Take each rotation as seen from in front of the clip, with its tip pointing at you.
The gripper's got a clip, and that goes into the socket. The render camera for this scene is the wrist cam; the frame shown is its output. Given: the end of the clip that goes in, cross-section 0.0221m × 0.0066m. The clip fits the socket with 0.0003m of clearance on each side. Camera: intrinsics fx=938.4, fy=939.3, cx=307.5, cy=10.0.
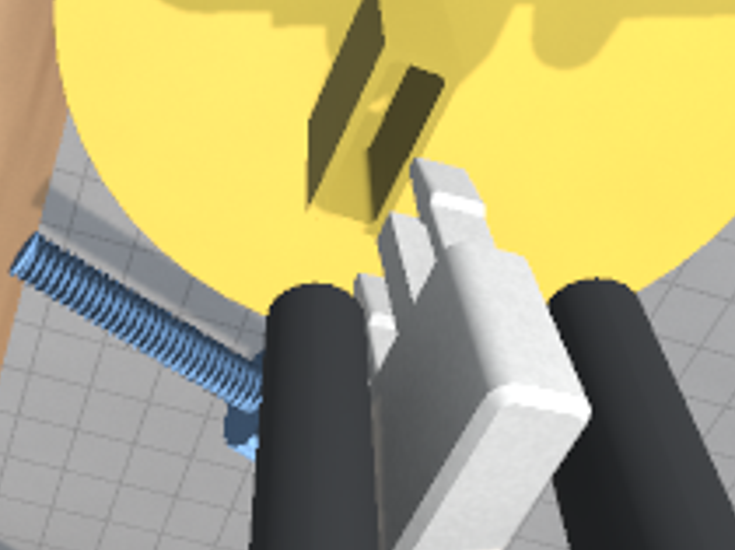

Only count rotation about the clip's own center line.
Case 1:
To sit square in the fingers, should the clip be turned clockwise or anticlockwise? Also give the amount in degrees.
Clockwise, 22.1°
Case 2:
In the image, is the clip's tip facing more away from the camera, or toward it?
Away
